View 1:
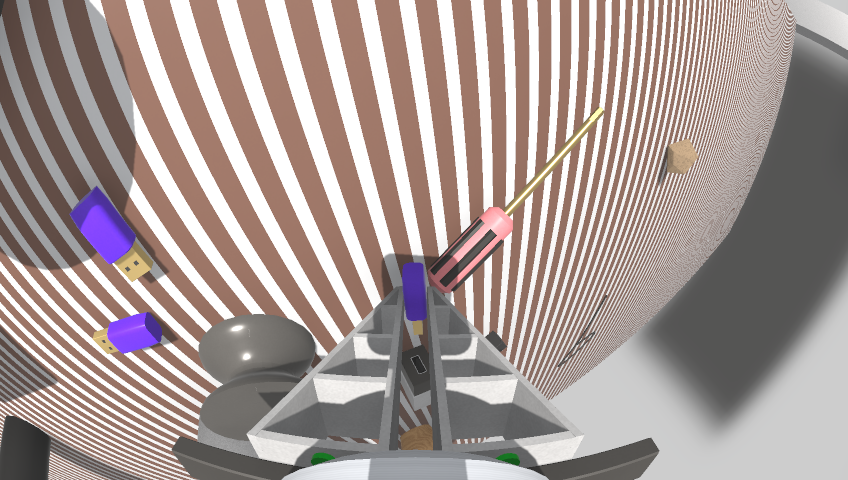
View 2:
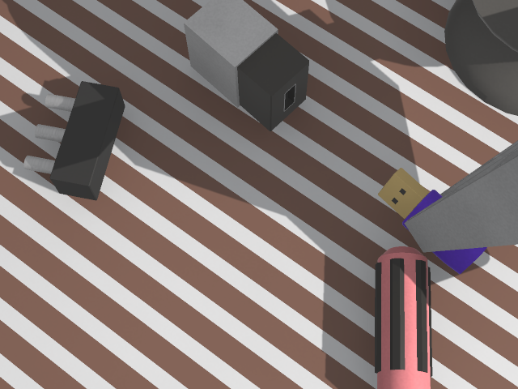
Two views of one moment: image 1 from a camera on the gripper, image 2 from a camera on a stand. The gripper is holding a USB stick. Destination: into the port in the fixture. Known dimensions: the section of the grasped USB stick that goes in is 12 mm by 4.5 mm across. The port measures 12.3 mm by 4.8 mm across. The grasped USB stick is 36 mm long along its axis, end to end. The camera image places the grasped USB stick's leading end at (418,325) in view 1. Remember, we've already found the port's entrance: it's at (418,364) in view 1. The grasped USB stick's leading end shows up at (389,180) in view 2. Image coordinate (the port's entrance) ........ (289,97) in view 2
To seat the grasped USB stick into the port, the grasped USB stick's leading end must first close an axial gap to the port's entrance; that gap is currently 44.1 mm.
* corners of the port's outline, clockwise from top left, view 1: (411,358), (418,355), (426,370), (419,373)
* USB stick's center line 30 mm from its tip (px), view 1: (414,282)
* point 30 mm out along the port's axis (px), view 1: (417,338)
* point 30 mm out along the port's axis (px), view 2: (355,154)
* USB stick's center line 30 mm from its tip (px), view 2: (460,245)
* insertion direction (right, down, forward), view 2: [-0.71, -0.65, 0.27]
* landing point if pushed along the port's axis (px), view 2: (289,95)
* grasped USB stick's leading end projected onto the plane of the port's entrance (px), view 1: (419,366)
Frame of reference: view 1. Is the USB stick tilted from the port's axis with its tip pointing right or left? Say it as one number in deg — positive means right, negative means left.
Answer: 3
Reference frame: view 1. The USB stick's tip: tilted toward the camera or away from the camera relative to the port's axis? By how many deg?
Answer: toward, 5°
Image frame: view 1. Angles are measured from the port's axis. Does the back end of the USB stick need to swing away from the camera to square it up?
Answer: No
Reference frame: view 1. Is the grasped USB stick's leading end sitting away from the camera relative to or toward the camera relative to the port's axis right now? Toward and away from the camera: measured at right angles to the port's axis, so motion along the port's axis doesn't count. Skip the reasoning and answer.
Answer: toward
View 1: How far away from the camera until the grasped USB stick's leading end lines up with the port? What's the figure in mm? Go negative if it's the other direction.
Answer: 1.3
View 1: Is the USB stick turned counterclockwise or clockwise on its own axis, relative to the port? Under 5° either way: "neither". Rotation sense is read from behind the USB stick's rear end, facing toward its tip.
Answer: clockwise
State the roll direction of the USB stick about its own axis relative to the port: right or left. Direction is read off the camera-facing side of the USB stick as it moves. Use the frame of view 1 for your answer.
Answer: left
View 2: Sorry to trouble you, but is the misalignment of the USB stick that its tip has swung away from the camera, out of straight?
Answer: No
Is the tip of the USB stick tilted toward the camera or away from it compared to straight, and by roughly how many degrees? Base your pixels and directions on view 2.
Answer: Toward the camera, 5°
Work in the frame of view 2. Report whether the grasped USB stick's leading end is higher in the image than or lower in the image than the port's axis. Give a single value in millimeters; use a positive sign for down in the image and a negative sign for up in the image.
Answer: -0.5
